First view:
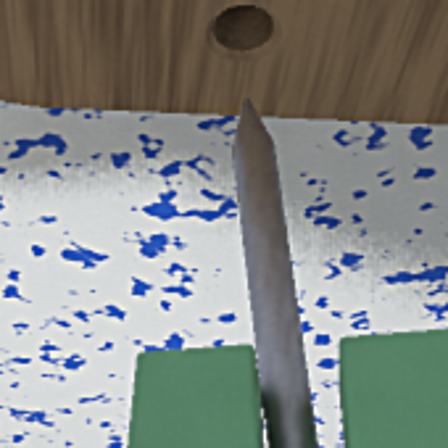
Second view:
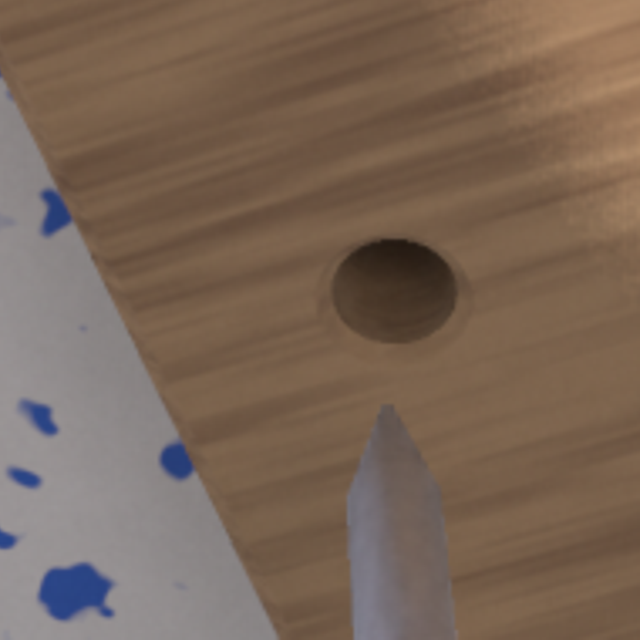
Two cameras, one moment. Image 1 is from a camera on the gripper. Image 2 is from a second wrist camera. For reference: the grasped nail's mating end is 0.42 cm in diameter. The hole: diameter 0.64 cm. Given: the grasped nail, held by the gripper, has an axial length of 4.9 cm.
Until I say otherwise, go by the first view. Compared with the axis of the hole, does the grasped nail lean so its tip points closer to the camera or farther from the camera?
Farther

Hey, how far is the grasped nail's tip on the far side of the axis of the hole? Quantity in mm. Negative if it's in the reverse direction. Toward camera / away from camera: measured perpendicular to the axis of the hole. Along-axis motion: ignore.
0

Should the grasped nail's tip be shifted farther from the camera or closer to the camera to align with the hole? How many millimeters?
0 mm

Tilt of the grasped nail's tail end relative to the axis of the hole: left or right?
Right

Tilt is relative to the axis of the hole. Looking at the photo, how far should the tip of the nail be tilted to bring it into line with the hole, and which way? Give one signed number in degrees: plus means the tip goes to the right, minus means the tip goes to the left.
3°
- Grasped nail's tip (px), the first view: (246, 100)
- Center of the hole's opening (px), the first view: (243, 34)
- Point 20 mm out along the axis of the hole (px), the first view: (252, 192)
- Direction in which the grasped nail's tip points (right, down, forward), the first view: [-0.07, -0.88, 0.47]
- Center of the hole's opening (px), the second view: (394, 301)
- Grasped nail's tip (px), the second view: (387, 408)
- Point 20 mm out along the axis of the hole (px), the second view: (383, 577)
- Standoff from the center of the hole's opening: 9 mm
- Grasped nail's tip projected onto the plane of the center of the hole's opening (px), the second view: (391, 301)
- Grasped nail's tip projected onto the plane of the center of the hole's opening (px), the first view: (243, 34)

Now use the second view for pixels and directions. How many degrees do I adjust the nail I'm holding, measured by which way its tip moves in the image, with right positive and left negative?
4°

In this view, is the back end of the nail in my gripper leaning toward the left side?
No
